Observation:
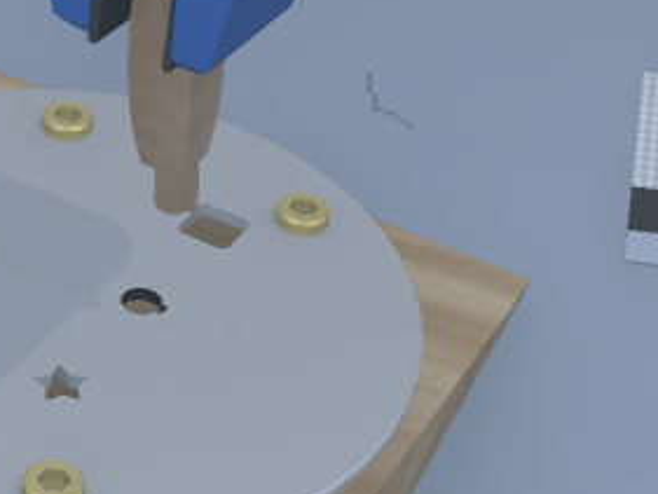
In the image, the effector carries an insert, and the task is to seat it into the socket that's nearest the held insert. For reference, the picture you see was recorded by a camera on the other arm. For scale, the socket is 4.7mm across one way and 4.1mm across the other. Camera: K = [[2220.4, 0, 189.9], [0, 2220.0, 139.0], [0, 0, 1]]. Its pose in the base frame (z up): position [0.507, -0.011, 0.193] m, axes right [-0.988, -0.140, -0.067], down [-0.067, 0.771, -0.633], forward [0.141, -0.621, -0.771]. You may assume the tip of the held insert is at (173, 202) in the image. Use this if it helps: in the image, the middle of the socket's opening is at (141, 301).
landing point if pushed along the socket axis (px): (160, 322)
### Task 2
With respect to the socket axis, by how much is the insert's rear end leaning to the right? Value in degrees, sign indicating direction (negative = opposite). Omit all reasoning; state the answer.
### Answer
-3
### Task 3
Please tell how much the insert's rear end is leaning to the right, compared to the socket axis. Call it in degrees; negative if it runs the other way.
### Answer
-3
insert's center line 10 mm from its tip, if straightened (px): (182, 113)
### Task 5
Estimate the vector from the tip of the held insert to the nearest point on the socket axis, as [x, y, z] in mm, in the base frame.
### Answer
[2.4, -2.6, -0.5]
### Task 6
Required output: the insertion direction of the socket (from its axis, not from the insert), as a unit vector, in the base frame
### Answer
[0.11, 0.29, -0.95]
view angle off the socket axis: 51 degrees
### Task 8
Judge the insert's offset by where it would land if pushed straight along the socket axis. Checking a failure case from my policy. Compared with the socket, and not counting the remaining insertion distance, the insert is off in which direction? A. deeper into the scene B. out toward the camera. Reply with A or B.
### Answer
B
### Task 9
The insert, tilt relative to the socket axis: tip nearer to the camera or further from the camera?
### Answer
further
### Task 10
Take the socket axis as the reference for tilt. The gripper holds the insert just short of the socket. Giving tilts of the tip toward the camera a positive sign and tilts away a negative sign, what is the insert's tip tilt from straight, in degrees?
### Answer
-6°
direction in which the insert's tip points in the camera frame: [-0.02, 0.76, 0.65]
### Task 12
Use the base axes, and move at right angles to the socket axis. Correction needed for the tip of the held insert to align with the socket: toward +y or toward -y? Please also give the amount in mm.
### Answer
2.6 mm -y
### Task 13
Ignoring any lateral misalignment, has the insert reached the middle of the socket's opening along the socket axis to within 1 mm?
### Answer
no
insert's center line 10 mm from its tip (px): (175, 119)
